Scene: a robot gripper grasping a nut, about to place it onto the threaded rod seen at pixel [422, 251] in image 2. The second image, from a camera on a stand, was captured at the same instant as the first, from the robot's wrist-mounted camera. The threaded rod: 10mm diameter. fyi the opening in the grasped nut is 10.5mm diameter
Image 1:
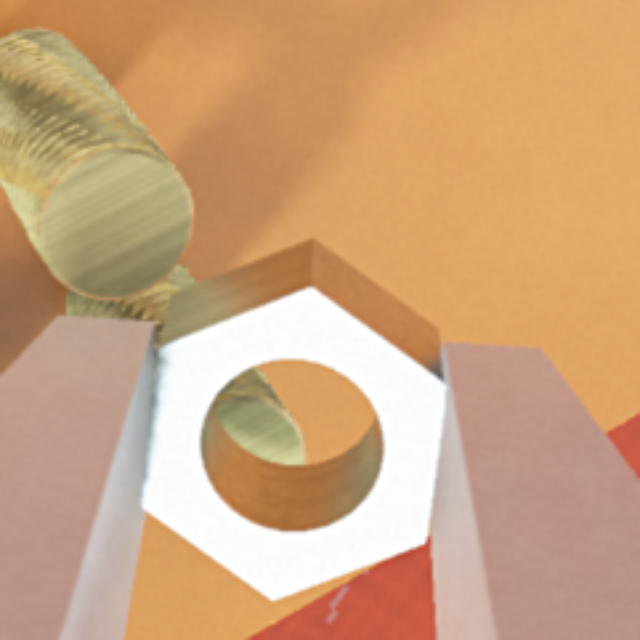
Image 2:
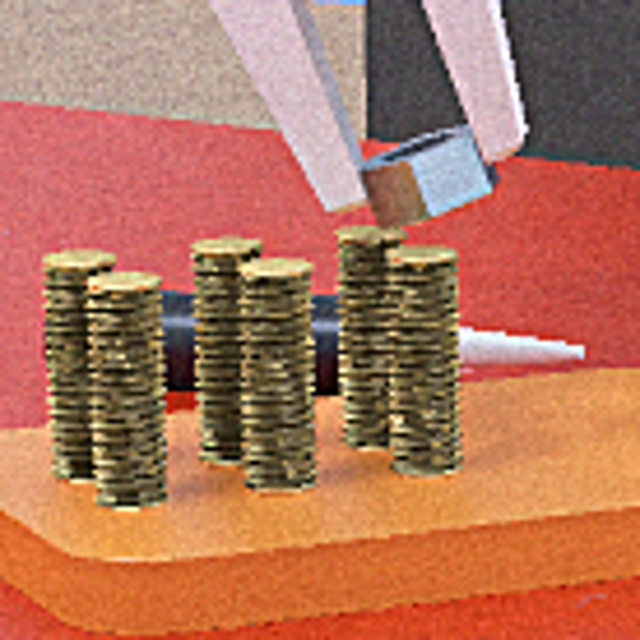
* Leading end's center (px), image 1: x=295, y=382
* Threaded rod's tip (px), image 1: x=234, y=470
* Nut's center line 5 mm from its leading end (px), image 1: x=293, y=418
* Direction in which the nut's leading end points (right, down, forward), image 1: [0.06, -0.16, 0.99]
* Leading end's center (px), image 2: x=440, y=205
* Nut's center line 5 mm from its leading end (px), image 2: x=427, y=171
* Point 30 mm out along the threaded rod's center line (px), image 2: x=416, y=26
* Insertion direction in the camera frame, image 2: [0.01, 0.97, 0.23]
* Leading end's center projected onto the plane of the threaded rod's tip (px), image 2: x=441, y=241
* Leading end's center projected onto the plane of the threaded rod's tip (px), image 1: x=271, y=351

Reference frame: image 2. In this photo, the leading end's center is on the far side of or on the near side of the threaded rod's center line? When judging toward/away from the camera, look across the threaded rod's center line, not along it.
Far side

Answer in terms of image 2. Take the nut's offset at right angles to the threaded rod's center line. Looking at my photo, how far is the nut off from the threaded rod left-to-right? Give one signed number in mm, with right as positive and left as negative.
+3 mm

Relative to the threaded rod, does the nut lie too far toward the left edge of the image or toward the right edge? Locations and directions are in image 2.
It lies too far toward the right edge.
